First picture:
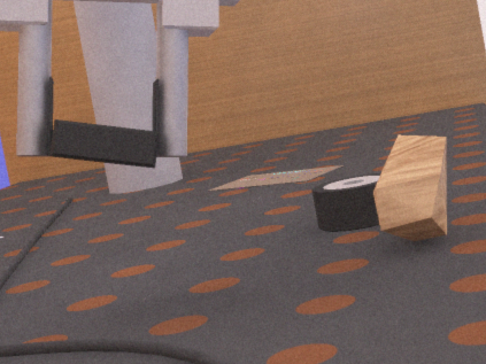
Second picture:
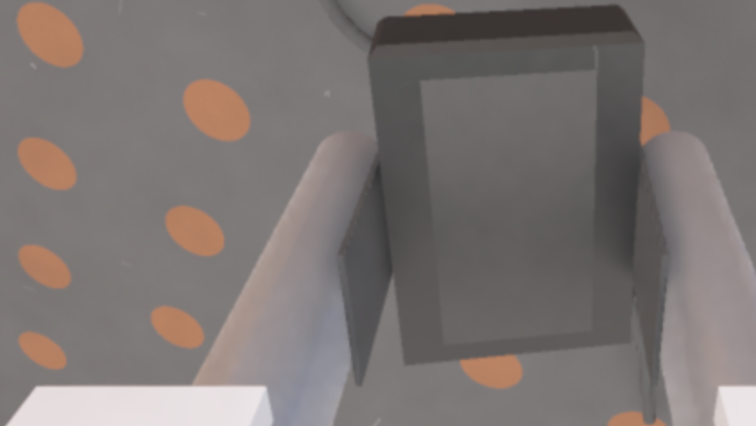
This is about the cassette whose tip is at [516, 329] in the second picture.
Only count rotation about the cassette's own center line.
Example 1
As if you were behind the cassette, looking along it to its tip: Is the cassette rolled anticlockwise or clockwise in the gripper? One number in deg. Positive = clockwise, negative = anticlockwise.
-6.4
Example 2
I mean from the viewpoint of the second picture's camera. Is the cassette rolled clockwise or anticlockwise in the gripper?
Anticlockwise
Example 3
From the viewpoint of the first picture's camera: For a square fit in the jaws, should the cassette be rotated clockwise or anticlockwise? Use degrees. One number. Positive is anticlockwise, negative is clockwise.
6.4
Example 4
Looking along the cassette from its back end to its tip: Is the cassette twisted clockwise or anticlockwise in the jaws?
Anticlockwise
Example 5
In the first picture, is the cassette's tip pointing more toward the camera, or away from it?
Toward
